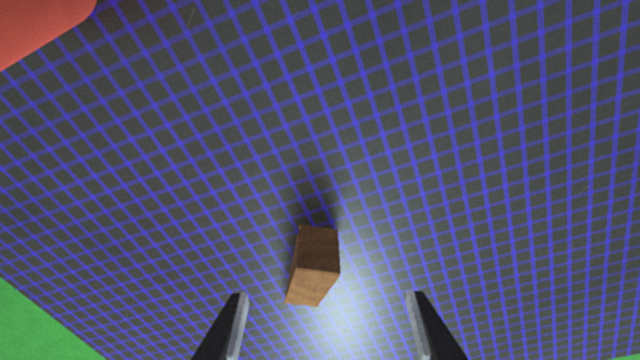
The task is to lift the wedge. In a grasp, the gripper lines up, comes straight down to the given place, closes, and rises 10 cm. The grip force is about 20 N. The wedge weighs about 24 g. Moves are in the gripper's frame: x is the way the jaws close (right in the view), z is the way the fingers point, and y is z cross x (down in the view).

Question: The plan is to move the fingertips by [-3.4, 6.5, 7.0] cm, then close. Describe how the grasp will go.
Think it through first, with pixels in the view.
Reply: Open fingertips: [228, 275] and [320, 274]
Their height above the table: 1.7 cm
Way in: a finger hits the wedge at [327, 284].
Answer: A finger hits the wedge on the way in.
